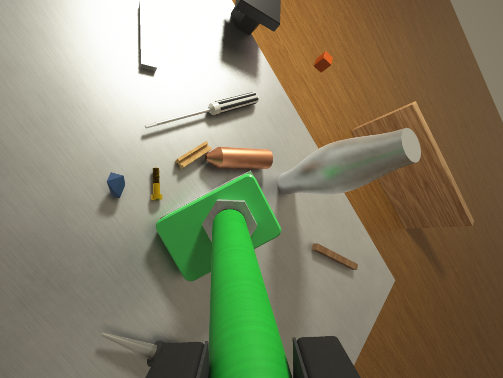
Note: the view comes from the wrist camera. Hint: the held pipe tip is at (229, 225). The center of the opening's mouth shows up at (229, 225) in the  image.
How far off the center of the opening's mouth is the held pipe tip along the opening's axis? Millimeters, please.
Hard to tell when looking along the axis: roughly 0 to 9 mm. A side view would settle it.

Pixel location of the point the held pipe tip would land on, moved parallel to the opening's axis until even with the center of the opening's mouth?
(229, 223)

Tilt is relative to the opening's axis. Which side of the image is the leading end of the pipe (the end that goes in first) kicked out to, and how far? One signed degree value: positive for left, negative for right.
5°

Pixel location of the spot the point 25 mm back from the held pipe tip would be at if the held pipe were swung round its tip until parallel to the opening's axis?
(227, 233)

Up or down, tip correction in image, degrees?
Down 10°

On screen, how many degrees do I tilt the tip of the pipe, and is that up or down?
10°, down
